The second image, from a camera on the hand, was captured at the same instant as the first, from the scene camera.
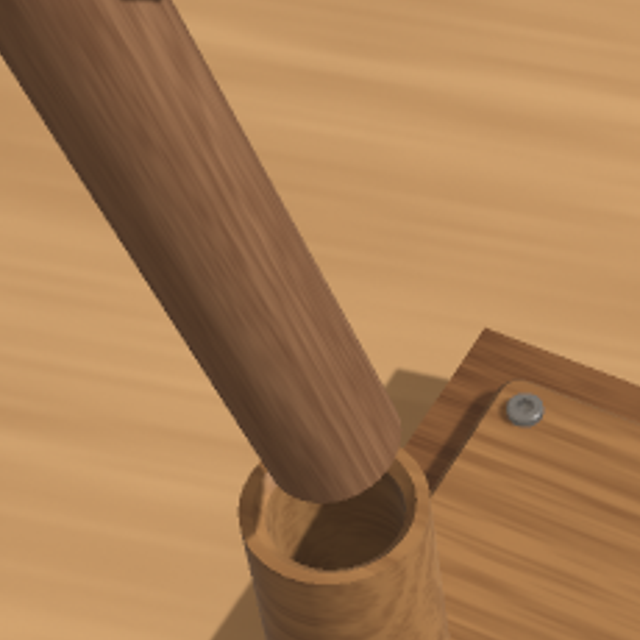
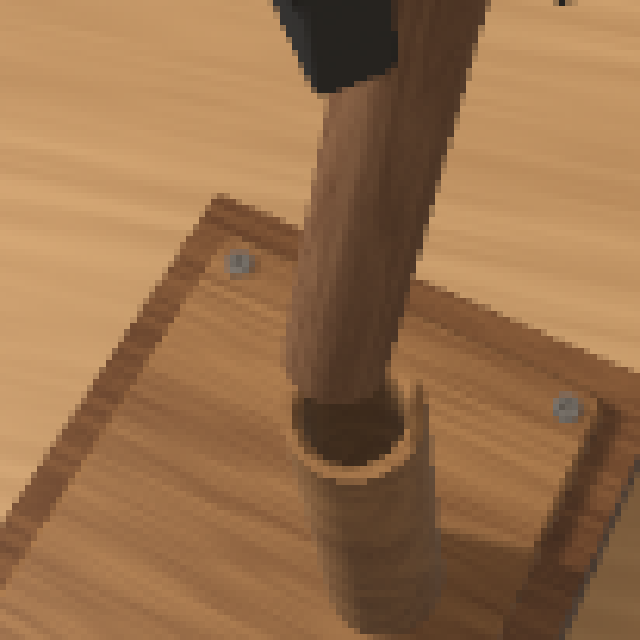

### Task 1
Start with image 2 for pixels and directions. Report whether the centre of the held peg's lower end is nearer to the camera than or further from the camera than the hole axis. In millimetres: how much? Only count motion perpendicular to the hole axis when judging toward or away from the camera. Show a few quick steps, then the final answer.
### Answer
Image 2: bottom at (335, 358), hole at (354, 410)
Image 1: bottom at (335, 445), hole at (334, 505)
Let g be the gap along the axis, d the offset away from image 2's camera, and s the offset to the right in image 2
s ≈ -1.1 mm
In image 2 it looks 6.7 mm out along the axis: 0.4 g + 0.91 d + 0.01 s = 6.7
In image 1 it looks 5.6 mm out along the axis: 0.6 g - 0.8 d = 5.6
Solving: g = 12.1 mm, d = 2.1 mm
Answer: 2.1 mm further
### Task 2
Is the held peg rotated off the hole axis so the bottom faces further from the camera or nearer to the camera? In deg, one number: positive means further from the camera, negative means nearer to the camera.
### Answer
-3
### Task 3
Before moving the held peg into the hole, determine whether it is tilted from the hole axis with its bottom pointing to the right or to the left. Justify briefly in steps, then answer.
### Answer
Bottom at (335, 358)
50 mm back along its center line: (391, 112)
If it were straight, that would be at (293, 146)
The difference has a component of 102.8 px to the right
At about 9.73 px/mm, that's 102.8 / 9.73 = 10.6 mm
Its upper end leans asin(10.6 / 50) = 12° that way, so its bottom points to the left
Answer: Left
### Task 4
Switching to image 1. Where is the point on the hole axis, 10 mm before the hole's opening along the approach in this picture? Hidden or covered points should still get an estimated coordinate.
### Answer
(323, 444)
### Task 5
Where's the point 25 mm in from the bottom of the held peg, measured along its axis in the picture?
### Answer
(248, 299)
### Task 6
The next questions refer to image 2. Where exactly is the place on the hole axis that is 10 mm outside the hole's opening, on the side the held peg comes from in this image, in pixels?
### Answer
(348, 378)
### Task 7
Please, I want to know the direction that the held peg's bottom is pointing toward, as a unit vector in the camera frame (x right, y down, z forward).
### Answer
[-0.16, 0.66, 0.73]
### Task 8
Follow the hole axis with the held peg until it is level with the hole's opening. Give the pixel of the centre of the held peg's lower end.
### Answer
(343, 398)
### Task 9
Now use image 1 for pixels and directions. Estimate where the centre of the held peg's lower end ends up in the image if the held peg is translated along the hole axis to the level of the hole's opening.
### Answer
(348, 519)
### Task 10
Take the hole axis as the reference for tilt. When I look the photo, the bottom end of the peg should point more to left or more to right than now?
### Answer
left
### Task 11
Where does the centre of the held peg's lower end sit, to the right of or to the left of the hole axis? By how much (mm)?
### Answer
1.1 mm right
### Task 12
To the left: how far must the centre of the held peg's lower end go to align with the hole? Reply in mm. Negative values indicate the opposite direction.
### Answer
1.1
